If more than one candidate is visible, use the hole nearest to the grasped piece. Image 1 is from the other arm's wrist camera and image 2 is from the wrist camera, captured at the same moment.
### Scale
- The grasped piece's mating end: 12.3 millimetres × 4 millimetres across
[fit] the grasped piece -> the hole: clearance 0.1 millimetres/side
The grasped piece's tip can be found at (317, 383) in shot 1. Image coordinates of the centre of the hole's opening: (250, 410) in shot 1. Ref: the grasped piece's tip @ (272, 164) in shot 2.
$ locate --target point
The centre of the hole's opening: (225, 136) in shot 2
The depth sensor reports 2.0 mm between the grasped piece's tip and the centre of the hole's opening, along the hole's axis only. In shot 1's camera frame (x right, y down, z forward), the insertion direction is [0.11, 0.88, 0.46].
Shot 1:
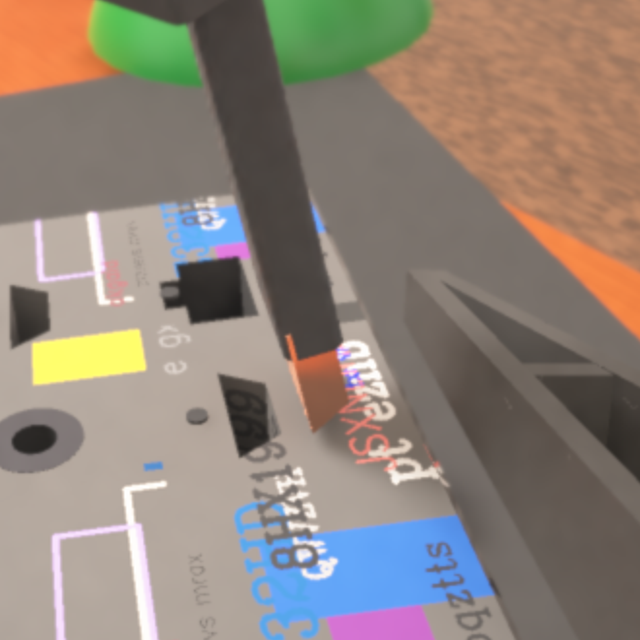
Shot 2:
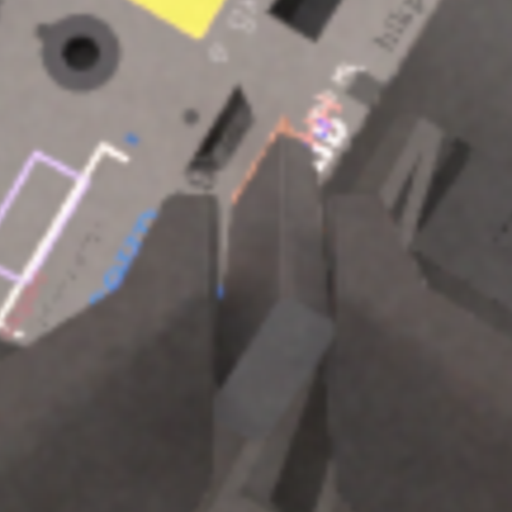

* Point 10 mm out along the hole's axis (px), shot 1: (244, 320)
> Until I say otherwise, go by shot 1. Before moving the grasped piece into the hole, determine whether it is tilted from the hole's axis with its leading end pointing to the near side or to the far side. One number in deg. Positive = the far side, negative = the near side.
8
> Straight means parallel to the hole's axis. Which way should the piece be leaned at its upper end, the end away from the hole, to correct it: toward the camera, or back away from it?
Back away from it
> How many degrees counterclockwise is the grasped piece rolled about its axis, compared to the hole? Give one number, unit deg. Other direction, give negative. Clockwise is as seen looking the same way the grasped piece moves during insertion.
1
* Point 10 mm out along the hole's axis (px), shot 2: (240, 156)
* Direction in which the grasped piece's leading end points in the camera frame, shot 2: [0.00, -0.32, 0.95]
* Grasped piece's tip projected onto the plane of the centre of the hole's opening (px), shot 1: (318, 400)
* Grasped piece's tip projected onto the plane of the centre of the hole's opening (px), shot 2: (269, 160)
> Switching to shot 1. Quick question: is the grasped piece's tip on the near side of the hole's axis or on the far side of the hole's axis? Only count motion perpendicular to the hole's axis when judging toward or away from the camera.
Far side
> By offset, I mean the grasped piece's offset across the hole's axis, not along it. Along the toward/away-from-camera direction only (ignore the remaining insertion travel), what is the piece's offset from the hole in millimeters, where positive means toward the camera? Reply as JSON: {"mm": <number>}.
{"mm": -1.2}
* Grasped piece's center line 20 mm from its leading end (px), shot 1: (273, 211)
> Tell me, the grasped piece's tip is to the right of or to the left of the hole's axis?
Right
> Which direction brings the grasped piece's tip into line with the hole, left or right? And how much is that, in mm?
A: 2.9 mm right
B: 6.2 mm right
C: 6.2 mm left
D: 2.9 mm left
C
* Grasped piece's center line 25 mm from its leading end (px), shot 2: (272, 222)
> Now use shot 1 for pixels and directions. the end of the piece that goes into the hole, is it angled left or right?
right
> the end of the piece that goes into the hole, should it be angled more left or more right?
left
